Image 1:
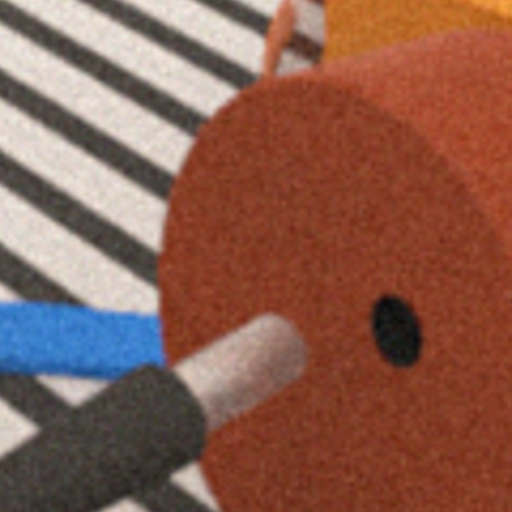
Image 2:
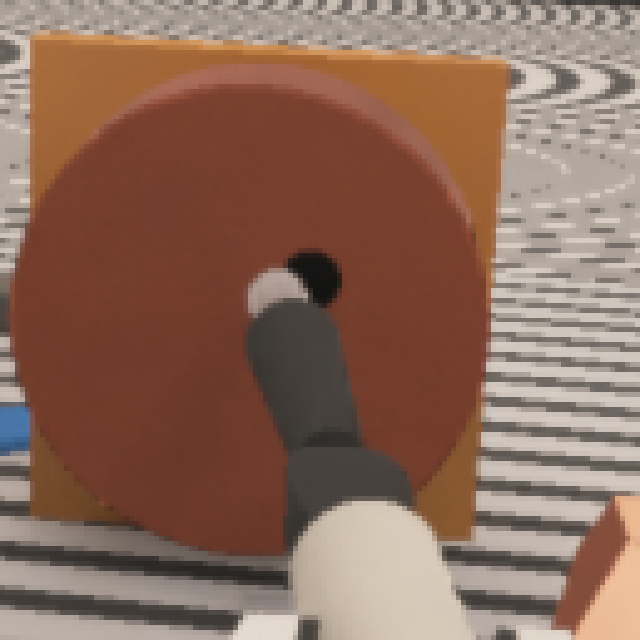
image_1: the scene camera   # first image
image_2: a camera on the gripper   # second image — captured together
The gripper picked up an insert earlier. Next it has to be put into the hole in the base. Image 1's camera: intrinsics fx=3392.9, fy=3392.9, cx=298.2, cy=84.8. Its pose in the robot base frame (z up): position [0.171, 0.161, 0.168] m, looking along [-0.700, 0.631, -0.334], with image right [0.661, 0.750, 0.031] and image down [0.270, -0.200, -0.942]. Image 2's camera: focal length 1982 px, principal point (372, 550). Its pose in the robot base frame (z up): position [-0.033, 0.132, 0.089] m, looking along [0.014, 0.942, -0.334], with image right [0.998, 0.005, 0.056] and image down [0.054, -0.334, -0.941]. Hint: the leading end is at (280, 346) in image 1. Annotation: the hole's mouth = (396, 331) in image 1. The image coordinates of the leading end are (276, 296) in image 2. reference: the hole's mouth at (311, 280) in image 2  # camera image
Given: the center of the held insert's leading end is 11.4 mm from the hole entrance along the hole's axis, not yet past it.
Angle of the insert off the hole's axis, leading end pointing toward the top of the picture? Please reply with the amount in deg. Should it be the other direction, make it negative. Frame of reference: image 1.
9
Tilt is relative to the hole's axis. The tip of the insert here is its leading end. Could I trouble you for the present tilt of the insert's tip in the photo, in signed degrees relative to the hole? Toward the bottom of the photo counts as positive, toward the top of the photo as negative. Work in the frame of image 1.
-9°
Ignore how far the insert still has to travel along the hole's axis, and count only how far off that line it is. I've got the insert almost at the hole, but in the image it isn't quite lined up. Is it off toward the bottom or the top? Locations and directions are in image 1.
top
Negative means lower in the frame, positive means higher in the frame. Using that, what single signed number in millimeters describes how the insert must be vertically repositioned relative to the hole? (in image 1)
-2.0 mm
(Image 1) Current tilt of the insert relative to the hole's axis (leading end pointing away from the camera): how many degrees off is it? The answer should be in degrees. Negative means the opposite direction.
5
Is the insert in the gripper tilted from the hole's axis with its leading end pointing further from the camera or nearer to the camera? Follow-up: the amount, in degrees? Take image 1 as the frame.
further, 5°
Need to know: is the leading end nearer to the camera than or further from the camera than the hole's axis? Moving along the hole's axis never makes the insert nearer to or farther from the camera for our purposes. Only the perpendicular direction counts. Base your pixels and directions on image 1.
further
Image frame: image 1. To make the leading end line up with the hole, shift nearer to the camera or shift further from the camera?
nearer
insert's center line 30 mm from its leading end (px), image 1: (56, 479)
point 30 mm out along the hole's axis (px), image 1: (147, 415)
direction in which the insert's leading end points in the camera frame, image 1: [0.64, -0.33, 0.70]
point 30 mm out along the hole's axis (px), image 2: (301, 339)
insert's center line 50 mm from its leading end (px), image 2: (332, 468)
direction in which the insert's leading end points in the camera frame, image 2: [-0.14, -0.42, 0.89]
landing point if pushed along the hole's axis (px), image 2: (281, 276)
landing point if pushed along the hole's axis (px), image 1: (371, 317)
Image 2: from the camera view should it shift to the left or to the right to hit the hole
to the right
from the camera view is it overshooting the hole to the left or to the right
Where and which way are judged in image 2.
to the left
